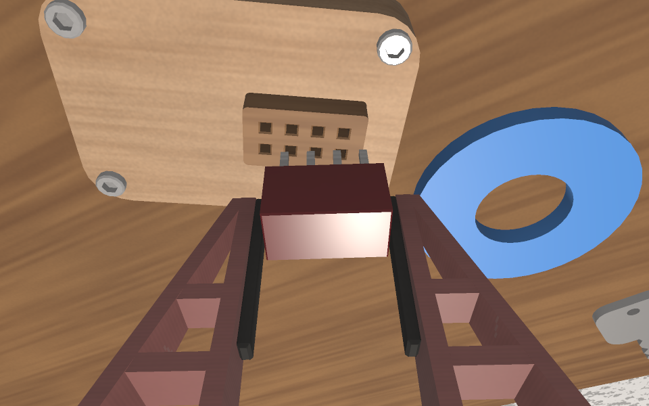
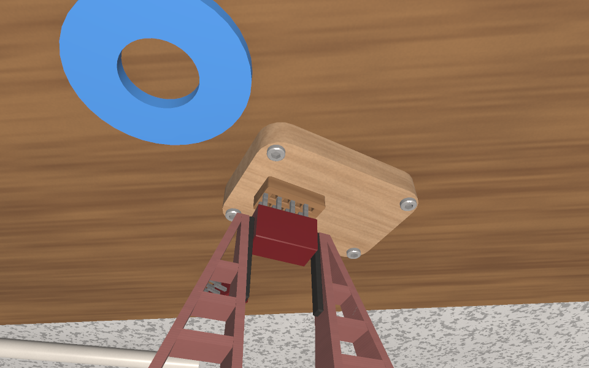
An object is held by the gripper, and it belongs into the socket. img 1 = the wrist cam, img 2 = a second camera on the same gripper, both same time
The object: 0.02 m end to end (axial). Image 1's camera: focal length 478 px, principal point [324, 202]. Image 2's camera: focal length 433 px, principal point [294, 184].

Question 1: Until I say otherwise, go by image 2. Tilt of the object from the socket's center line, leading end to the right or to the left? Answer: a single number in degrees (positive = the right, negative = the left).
1
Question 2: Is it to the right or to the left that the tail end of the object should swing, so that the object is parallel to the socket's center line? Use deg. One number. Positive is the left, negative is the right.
-1
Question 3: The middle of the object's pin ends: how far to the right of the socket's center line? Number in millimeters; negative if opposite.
-2.3
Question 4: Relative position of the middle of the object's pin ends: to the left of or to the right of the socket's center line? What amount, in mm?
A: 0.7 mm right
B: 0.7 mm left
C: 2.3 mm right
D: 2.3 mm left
D
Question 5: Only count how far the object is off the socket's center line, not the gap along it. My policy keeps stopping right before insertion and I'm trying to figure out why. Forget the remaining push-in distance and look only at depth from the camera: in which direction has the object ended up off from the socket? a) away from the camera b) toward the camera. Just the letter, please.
b
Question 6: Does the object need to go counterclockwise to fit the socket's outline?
No
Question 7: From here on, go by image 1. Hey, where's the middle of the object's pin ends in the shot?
[324, 164]
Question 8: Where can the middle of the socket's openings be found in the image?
[303, 141]
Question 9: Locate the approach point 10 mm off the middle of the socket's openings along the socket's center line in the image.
[302, 174]
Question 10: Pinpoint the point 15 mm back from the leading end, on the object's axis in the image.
[326, 215]
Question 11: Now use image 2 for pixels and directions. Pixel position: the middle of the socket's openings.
[289, 207]
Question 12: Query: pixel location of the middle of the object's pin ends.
[283, 204]
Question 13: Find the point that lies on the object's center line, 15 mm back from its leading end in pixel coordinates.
[281, 238]
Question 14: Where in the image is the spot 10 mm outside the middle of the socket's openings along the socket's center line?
[289, 229]
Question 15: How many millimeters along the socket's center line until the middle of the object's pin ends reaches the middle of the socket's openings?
2.6 mm
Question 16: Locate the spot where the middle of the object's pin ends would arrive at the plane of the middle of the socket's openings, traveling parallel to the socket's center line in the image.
[283, 198]
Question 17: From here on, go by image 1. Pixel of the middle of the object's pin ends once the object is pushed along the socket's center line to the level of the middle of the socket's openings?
[323, 156]
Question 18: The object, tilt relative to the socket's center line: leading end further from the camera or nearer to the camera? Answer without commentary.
further
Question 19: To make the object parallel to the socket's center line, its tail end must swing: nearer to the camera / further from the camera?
further
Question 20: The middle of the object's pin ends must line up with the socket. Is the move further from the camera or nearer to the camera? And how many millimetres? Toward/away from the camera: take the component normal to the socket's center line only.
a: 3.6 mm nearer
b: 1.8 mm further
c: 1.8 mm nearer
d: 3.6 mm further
a
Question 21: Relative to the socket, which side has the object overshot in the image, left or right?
Right
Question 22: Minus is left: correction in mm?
-4.0 mm
